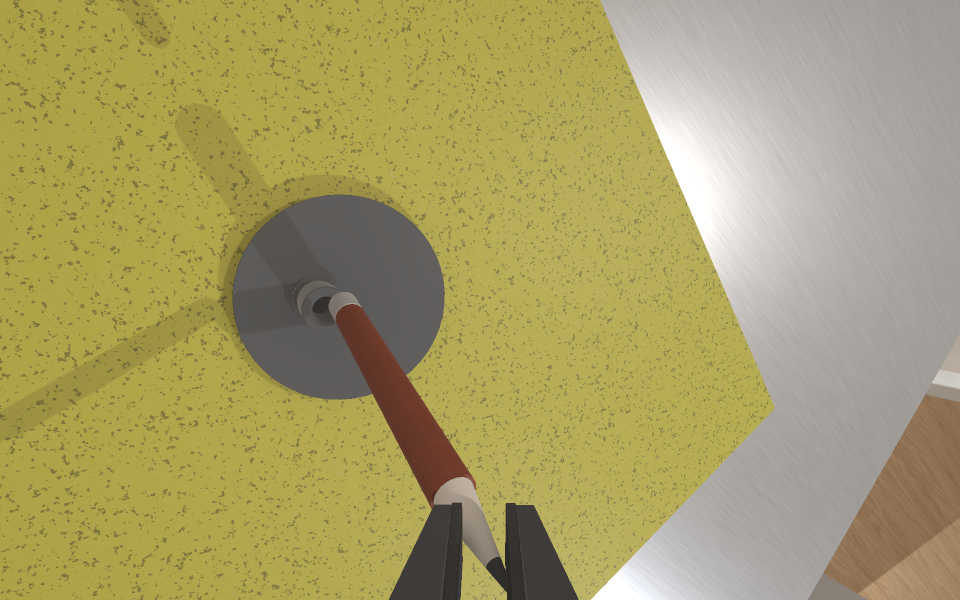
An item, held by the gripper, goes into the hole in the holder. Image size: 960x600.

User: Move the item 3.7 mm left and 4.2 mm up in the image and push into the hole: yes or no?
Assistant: No. That move goes the wrong way. Tilt the item's rear end 5° left and 18° up in the image, pivoting on its leading end. Move the item 3.7 mm left and 4.2 mm down in the image. Then push it straight in.
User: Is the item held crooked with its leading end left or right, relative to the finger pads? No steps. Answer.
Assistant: Left
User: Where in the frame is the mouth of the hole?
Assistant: (326,310)
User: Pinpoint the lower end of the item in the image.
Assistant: (342,303)
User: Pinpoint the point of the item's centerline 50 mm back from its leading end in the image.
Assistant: (384,376)
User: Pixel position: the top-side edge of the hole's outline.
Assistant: (326,296)
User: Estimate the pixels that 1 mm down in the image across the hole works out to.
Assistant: 2.6
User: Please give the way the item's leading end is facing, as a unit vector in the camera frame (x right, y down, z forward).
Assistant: [-0.46, -0.39, 0.80]
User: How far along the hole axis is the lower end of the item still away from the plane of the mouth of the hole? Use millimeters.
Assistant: Unclear when looking along the axis: roughly 10 to 30 mm. A side view would help.
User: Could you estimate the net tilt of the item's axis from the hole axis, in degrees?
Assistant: 18°
